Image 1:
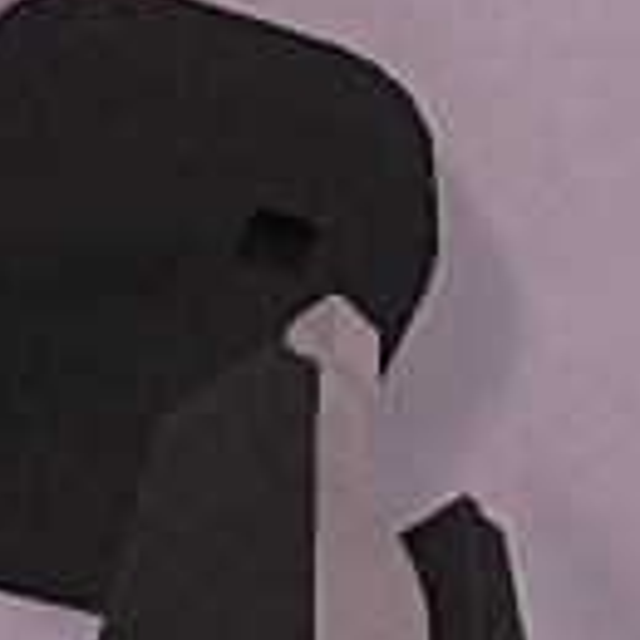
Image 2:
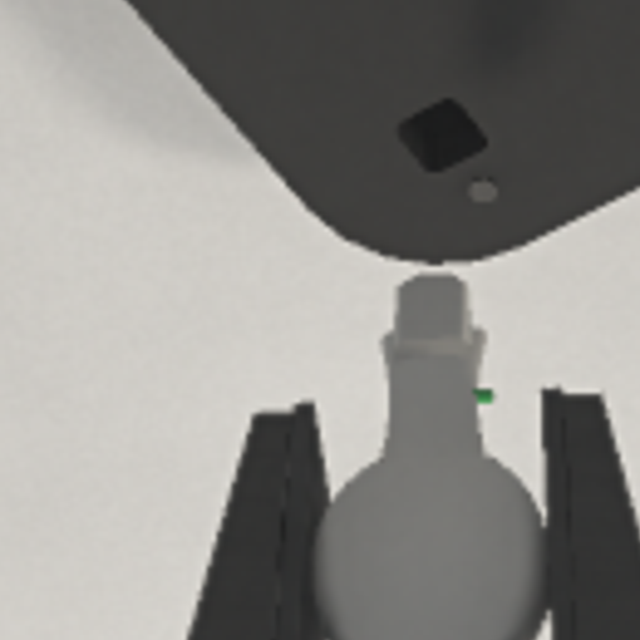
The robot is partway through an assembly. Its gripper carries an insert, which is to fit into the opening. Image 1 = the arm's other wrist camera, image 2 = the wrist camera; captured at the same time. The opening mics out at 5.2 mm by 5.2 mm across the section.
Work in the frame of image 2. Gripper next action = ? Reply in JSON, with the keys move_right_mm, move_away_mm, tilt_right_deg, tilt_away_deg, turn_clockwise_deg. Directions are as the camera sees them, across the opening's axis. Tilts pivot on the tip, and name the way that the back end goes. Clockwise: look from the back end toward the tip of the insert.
{"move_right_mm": 0.3, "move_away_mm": -4.8, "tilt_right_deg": 0, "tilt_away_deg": 0, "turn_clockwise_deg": -29}

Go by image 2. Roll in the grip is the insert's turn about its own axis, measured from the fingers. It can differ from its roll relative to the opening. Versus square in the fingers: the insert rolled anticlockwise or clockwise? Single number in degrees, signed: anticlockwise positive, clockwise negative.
0
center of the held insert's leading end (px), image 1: (333, 315)
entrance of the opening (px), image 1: (278, 242)
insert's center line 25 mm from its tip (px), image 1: (330, 581)
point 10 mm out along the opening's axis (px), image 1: (274, 331)
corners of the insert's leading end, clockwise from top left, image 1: (302, 313), (335, 291), (363, 317), (331, 338)
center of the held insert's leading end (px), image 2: (434, 290)
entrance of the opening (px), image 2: (441, 136)
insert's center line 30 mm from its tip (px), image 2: (431, 616)
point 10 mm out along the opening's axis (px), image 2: (440, 221)
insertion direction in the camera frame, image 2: [-0.03, -0.70, 0.72]
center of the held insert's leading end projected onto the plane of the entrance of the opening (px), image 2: (436, 191)
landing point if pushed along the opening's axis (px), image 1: (334, 214)
